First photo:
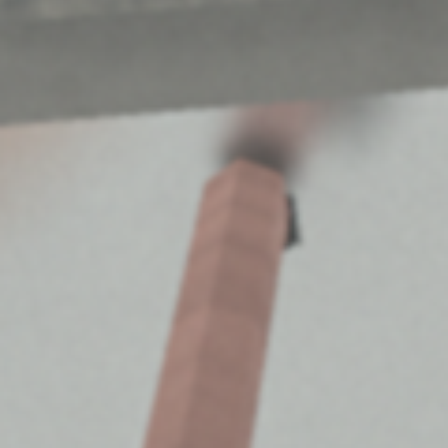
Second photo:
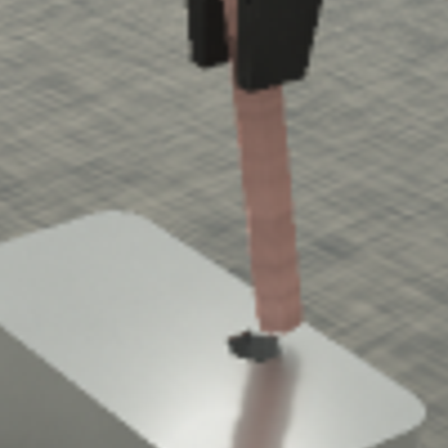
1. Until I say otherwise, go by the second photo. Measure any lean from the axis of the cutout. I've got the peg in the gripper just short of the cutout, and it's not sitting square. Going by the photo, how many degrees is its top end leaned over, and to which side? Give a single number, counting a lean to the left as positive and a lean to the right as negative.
8°

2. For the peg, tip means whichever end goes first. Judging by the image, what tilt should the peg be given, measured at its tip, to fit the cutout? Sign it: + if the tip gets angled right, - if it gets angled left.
-8°

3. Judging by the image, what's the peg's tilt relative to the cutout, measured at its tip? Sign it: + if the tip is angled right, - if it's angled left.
8°

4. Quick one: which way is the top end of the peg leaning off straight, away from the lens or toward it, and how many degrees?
Toward the lens, 6°

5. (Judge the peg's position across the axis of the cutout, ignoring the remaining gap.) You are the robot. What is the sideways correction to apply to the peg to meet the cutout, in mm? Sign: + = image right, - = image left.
-3.5 mm

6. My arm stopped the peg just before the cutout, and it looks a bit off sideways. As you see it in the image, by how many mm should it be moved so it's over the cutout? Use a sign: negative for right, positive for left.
+3.5 mm

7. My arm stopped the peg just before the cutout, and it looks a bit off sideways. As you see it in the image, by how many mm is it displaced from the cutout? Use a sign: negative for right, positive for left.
-3.5 mm

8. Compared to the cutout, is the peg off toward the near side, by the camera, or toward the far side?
Toward the far side, 2.3 mm.
